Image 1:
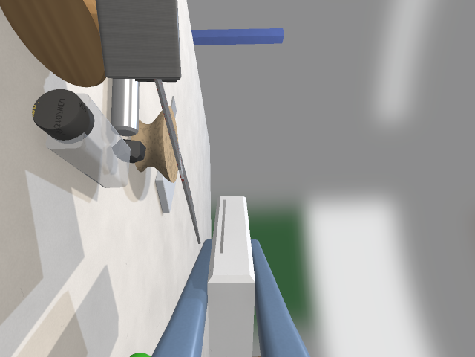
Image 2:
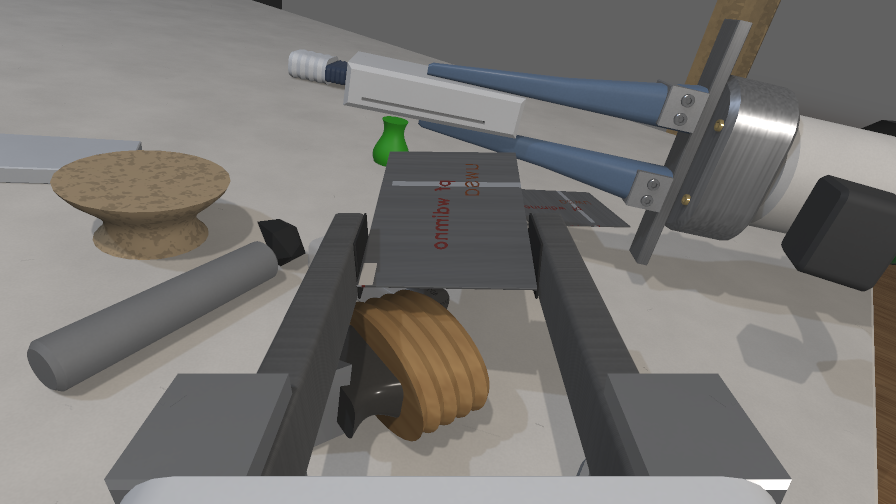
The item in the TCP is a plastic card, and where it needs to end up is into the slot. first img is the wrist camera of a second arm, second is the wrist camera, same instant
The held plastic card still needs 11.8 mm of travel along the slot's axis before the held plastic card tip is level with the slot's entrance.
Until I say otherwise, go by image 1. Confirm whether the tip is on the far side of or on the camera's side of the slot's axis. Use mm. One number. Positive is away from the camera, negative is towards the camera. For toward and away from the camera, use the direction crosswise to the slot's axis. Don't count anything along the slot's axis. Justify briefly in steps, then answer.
Image 1: tip at (194, 214), slot at (223, 221)
Image 2: tip at (452, 152), slot at (424, 110)
Let g be the gap along the axis, d the offset away from image 1's camera, and s the offset to the right in image 1
s ≈ -13.8 mm
In image 1 it looks 3.4 mm out along the axis: 0.87 g + 0.48 d + 0.03 s = 3.4
In image 2 it looks 12.4 mm across the axis (right is positive): -1.0 d + 0.09 s = 12.4
Solving: g = 11.9 mm, d = -13.6 mm
So: -13.6

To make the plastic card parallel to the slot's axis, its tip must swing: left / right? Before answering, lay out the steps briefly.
Tip at (194, 214)
50 mm back along its center line: (164, 101)
If it were straight, that would be at (189, 99)
The difference has a component of 25.2 px left
At about 2.59 px/mm, that's 25.2 / 2.59 = 9.7 mm
Its back end leans asin(9.7 / 50) = 11° that way, so its tip points right
So: Left

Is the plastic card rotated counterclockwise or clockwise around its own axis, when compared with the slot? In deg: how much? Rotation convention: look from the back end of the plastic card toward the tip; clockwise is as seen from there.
Counterclockwise, 12°
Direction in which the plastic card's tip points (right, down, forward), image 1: [0.19, 0.93, 0.32]
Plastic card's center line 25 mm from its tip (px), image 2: (451, 182)
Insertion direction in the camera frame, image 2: [-0.04, -0.46, 0.88]
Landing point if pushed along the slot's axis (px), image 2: (451, 145)
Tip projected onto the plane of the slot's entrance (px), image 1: (195, 237)

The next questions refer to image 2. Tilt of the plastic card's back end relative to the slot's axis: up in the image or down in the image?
Down
